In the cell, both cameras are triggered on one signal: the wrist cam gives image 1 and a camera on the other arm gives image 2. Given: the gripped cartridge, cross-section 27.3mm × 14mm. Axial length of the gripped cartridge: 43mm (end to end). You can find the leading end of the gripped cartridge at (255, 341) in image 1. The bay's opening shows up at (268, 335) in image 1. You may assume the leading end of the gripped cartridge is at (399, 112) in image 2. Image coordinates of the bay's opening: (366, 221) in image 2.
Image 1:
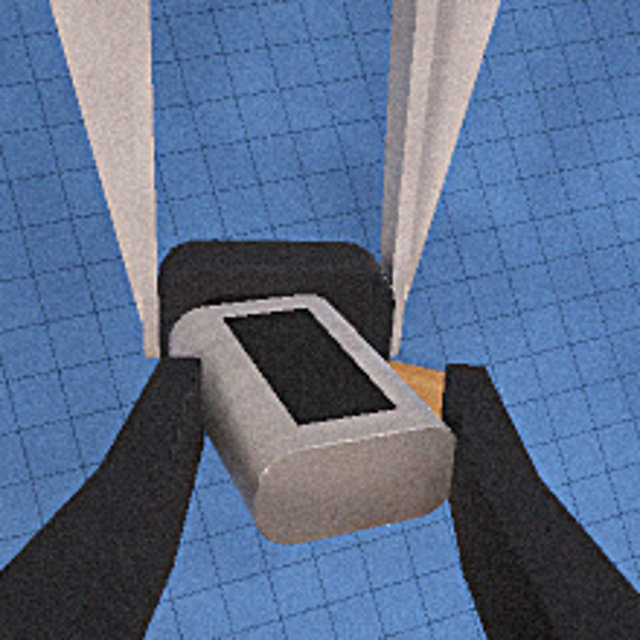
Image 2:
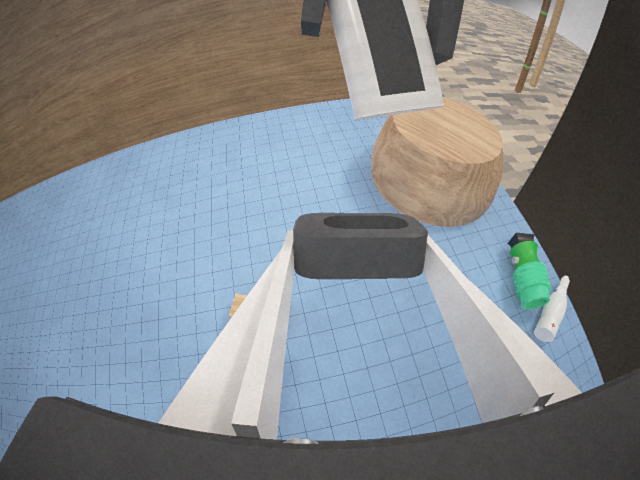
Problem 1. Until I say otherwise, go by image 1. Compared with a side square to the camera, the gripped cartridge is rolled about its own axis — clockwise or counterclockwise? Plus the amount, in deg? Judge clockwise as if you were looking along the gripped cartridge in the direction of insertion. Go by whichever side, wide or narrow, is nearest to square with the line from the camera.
32.1° clockwise
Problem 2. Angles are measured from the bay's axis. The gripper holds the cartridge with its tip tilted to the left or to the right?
The tip is tilted to the left.
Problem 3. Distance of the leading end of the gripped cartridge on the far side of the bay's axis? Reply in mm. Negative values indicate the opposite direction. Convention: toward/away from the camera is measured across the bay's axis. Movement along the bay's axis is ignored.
-17.3
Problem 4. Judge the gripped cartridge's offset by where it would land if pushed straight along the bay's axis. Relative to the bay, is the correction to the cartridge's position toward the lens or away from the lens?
Away from the lens
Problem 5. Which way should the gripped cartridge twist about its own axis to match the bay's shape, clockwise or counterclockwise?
clockwise
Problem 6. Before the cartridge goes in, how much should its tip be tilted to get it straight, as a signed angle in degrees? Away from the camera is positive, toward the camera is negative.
+4.0°
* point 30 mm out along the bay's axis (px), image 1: (286, 405)
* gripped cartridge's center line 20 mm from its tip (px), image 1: (298, 399)
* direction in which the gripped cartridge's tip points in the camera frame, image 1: [-0.38, -0.49, 0.78]
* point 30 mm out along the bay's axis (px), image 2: (368, 138)
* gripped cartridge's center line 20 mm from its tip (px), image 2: (385, 49)
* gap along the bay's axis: 38.4 mm
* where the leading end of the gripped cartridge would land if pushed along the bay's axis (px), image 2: (394, 235)
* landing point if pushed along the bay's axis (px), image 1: (235, 259)
